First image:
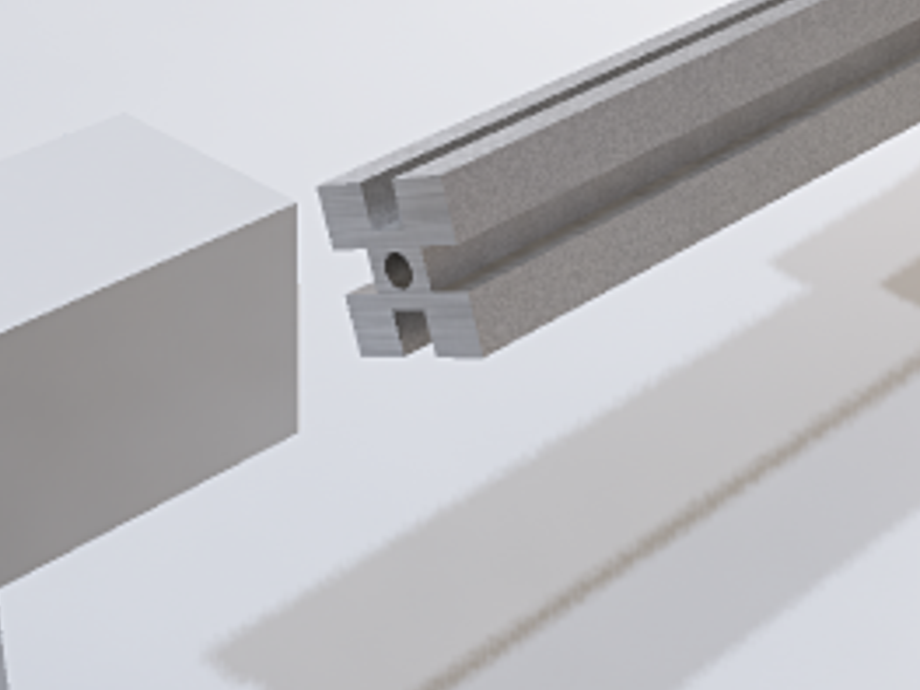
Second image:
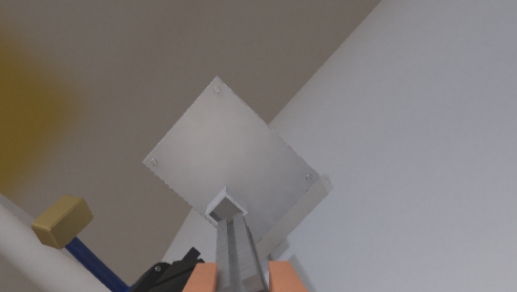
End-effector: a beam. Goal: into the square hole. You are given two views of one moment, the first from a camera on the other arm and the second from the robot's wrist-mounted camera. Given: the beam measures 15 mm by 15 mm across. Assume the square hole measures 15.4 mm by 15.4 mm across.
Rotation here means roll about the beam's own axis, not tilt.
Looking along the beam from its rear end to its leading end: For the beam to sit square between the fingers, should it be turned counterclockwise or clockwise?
clockwise
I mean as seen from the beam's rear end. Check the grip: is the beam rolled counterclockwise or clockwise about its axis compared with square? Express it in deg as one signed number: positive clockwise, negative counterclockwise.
-23
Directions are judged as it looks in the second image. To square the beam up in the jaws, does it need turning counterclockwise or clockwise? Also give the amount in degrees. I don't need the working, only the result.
clockwise, 23 deg
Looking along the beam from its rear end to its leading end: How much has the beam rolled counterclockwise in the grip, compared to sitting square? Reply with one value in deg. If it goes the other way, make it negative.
23
